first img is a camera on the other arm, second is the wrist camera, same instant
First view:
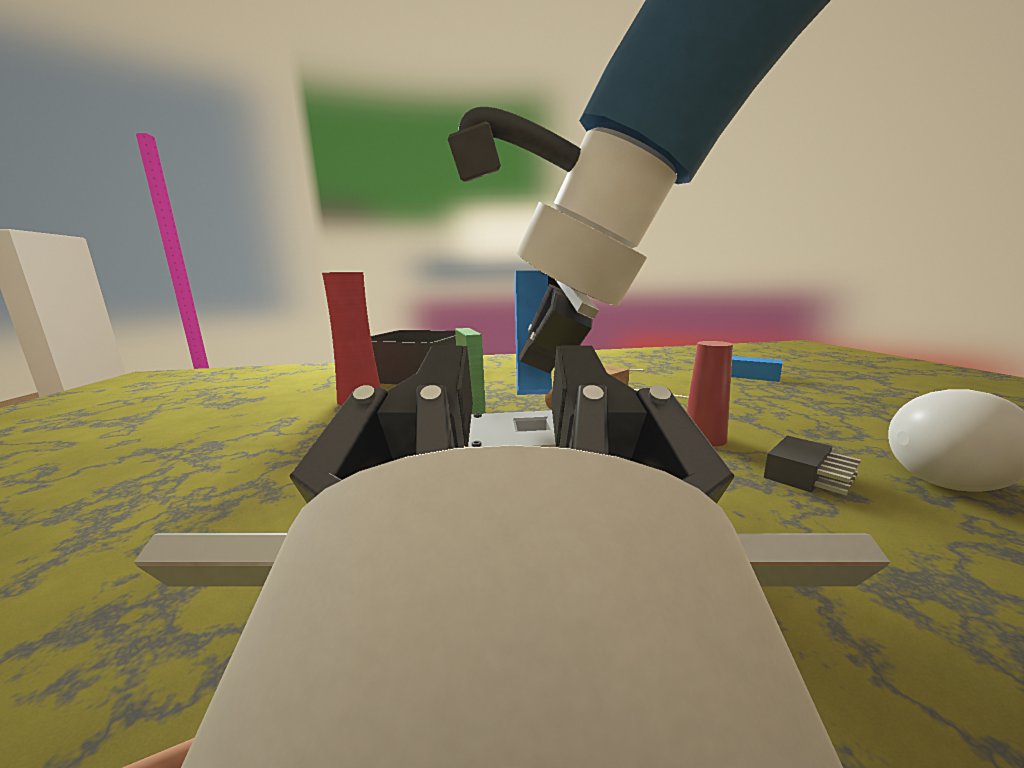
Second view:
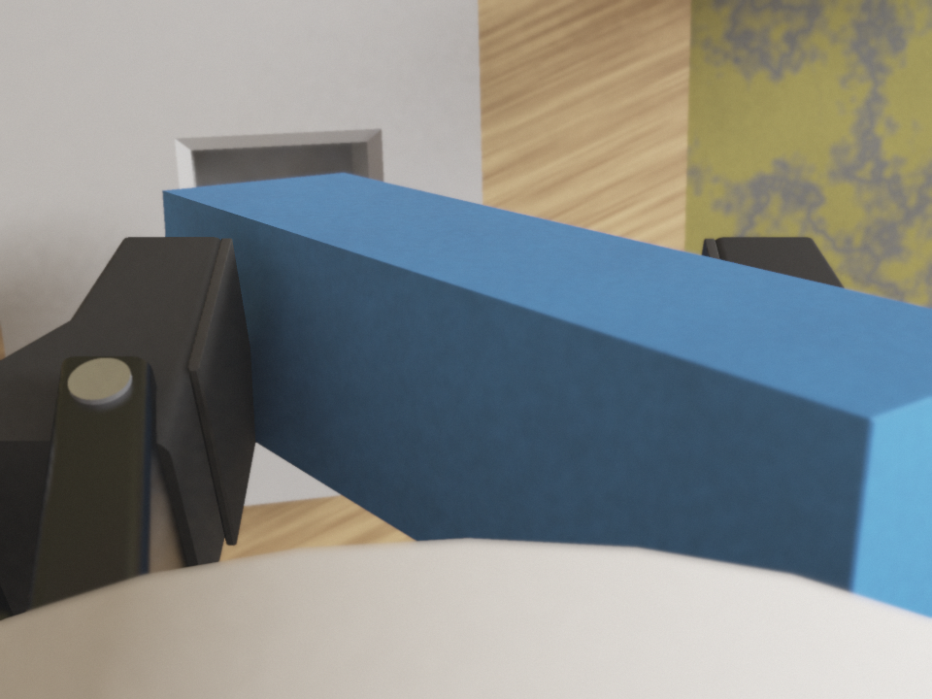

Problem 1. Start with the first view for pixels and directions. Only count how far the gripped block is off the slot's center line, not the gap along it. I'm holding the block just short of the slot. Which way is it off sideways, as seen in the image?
Right.
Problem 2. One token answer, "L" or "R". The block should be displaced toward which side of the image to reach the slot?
L
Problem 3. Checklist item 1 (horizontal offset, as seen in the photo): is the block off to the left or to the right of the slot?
Right
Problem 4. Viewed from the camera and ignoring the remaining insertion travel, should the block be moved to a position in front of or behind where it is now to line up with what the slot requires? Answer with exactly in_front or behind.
behind
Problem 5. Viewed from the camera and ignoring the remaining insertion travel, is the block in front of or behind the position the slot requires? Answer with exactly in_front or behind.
in_front
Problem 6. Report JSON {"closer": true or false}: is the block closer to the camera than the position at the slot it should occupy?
{"closer": true}
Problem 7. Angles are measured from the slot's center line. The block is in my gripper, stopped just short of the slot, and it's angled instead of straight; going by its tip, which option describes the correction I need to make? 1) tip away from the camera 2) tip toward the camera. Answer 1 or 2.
1
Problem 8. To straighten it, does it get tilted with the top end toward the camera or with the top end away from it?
Top toward
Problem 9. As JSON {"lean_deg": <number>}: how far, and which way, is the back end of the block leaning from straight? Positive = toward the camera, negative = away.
{"lean_deg": -26}
